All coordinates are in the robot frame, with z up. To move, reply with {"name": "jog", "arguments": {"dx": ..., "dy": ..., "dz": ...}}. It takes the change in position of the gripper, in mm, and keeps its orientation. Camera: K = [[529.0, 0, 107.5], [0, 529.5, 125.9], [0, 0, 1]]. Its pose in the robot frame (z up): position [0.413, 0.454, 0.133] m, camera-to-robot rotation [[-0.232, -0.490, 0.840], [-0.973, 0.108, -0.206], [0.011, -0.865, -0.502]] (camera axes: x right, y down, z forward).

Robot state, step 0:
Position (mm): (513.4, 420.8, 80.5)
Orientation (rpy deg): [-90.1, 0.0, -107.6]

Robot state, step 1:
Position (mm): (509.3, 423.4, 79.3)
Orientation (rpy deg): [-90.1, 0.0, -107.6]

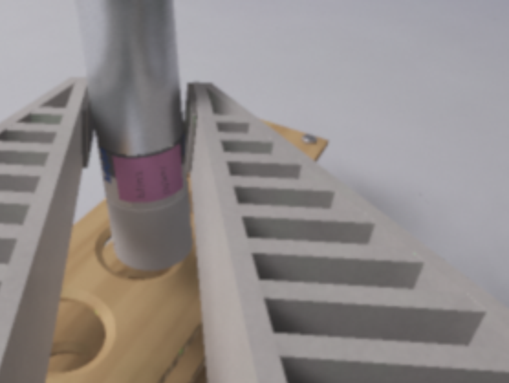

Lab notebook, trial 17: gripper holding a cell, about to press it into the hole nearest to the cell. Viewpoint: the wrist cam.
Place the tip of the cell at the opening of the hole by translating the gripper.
{"name": "jog", "arguments": {"dx": 10.6, "dy": -0.4, "dz": -11.0}}
